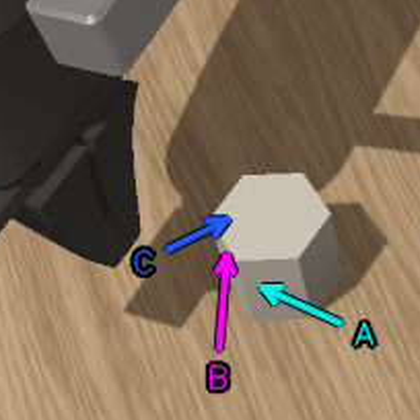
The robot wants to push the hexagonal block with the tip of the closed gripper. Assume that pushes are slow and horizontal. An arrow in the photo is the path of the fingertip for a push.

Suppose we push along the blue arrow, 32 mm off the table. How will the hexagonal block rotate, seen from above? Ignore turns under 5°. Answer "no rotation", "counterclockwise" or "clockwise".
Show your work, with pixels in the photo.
The push goes from (168, 249) to (226, 220).
In the photo, it goes mostly right.
The center of mass is at (277, 247). Projected to the push's height, it's at (273, 228).
The push's line passes above the center of mass.
Pushing right, above the center of mass, turns it clockwise.
Answer: clockwise
